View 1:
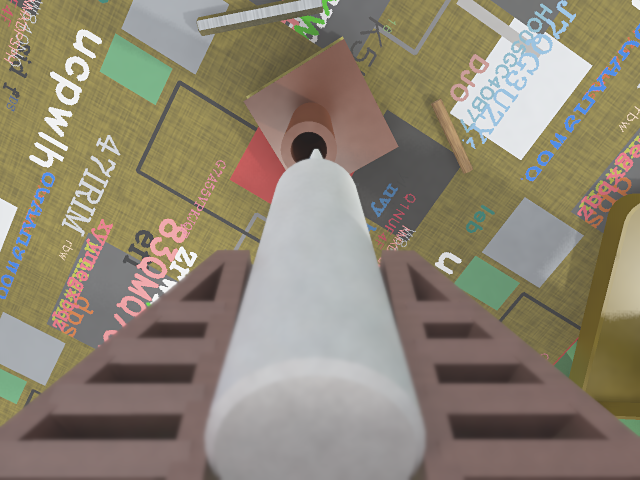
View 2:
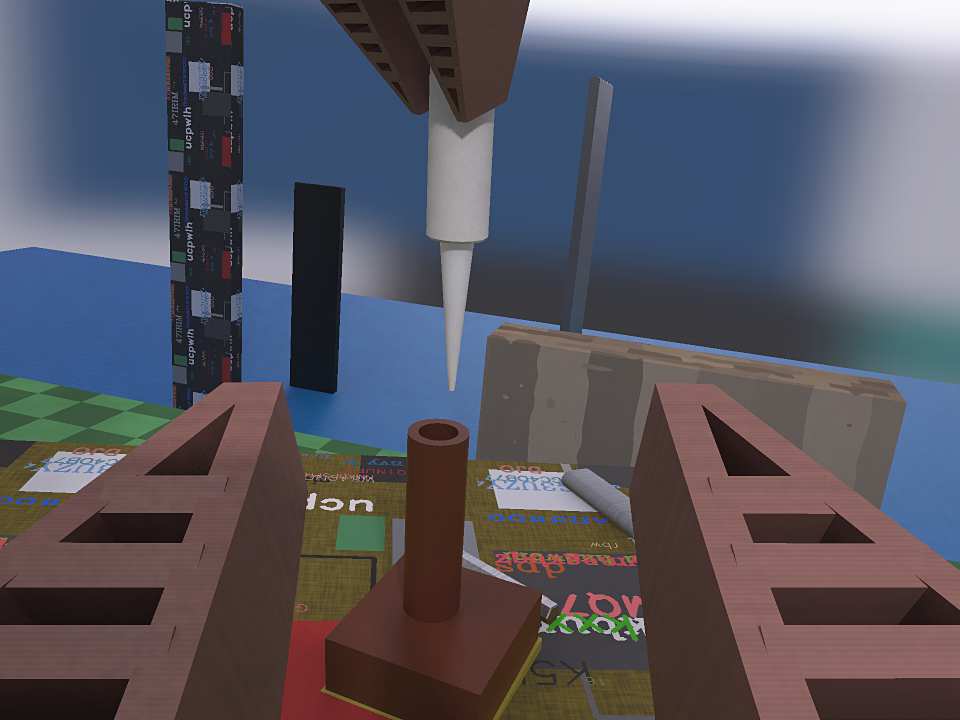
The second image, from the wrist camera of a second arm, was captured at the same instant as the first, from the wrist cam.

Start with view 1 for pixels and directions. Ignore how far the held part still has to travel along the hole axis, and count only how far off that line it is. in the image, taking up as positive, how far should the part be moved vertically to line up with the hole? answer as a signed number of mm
-3 mm

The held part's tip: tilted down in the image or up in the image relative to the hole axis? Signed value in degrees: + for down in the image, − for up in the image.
-1

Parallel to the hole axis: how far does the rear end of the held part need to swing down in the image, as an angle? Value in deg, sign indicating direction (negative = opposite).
-1

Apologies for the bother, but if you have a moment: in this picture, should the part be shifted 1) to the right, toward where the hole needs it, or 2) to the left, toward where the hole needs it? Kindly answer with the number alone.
2
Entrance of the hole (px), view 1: (308, 150)
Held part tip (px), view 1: (316, 151)
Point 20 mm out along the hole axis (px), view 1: (308, 161)
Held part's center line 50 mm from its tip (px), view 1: (316, 193)
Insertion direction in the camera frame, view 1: [-0.01, -0.38, 0.92]
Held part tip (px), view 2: (451, 389)
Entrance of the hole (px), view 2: (438, 431)
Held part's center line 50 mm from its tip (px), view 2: (456, 248)
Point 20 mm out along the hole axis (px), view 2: (440, 379)
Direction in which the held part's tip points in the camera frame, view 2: [-0.04, 0.93, 0.36]
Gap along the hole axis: 17 mm
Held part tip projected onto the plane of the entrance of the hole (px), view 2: (449, 433)
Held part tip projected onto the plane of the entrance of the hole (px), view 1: (316, 143)
